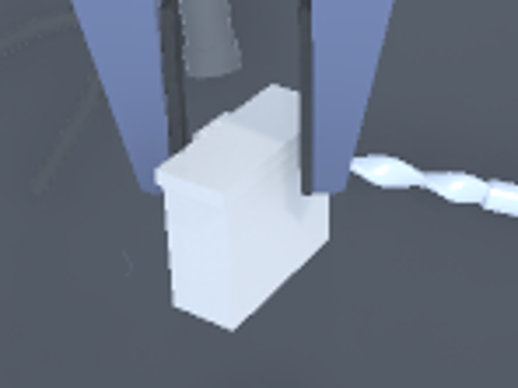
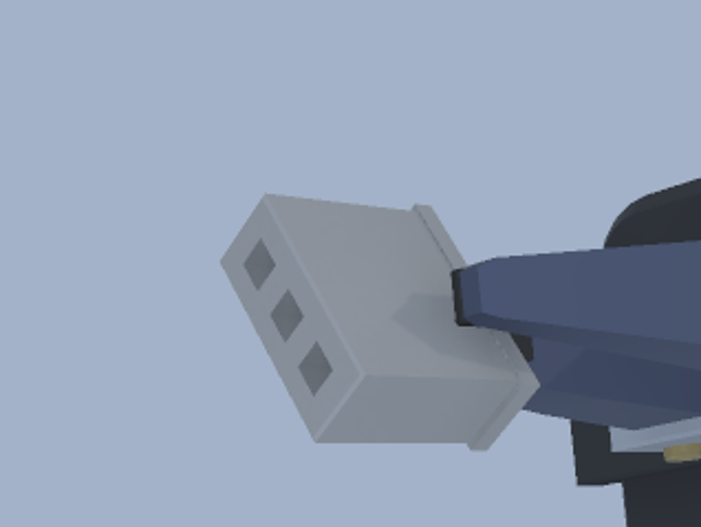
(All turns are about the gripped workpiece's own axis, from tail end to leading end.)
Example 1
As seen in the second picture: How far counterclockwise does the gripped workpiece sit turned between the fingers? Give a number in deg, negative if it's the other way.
31.8
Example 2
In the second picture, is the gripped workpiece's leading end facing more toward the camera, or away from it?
Toward
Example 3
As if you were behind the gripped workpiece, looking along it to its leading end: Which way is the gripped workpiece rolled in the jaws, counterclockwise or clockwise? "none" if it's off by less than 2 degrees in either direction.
Clockwise
